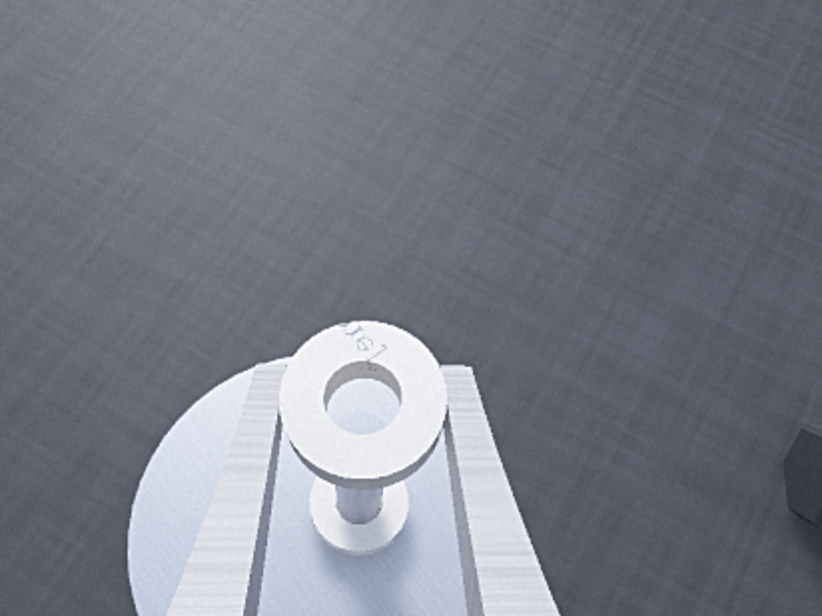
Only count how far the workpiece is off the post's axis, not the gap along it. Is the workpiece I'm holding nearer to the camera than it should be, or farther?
It's nearer than it should be.

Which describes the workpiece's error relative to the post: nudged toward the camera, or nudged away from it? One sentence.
It's nudged toward the camera.

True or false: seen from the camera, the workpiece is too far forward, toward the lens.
True
